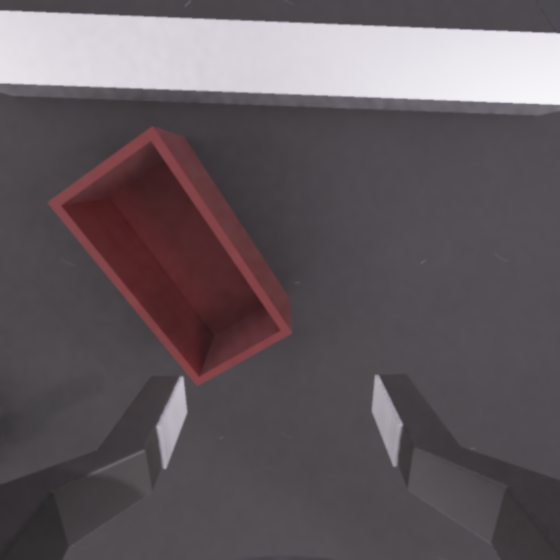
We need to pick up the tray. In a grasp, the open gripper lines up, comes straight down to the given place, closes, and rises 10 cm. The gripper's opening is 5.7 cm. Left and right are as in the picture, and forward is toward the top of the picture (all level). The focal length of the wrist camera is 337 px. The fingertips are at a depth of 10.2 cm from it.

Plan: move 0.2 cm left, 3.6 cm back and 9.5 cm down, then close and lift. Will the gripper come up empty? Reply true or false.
true
